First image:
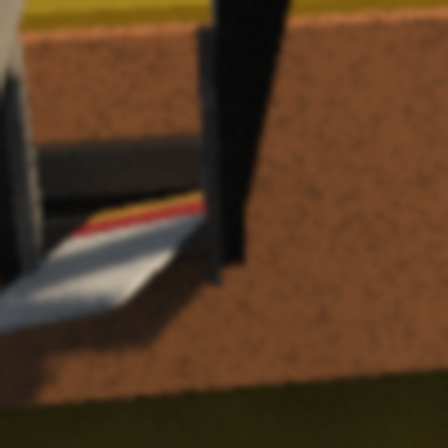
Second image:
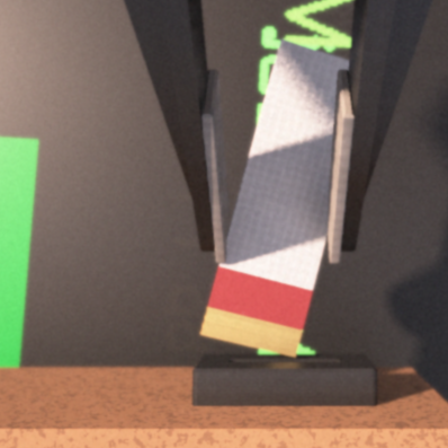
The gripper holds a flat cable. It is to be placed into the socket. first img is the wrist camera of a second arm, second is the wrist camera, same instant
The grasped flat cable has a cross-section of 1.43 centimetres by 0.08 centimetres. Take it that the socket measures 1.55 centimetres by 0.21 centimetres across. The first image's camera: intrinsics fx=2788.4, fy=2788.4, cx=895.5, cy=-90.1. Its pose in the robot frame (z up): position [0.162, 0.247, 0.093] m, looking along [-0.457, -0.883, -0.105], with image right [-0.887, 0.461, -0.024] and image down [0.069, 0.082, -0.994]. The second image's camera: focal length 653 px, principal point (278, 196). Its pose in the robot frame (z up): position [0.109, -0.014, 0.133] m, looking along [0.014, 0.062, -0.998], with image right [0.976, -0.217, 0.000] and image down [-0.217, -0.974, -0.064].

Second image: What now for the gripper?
Swing the flat cable's rear end 15 degrees to the left, pivoting on its tip. Roll it 11 degrees clockwise, as seen from its rear end. Move the flat cable 0.52 cm to the right. Then guide it straight in.
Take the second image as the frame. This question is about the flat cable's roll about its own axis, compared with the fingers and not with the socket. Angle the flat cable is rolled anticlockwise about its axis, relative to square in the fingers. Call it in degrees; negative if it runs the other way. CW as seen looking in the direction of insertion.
+11
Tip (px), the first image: (169, 204)
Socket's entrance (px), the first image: (114, 205)
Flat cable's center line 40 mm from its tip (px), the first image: (47, 308)
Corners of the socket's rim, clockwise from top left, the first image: (33, 201), (194, 189), (195, 209), (34, 221)
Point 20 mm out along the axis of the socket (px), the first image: (112, 248)
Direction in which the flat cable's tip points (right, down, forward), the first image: [0.00, -0.12, 0.99]
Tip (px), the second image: (248, 345)
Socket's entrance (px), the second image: (284, 360)
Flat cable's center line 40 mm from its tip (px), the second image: (318, 82)
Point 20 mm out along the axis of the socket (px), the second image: (284, 222)
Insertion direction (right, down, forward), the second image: [0.00, 1.00, -0.06]
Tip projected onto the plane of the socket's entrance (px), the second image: (248, 360)
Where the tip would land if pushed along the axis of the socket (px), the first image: (168, 199)
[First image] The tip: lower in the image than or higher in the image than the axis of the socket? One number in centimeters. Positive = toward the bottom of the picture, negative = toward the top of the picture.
-0.03
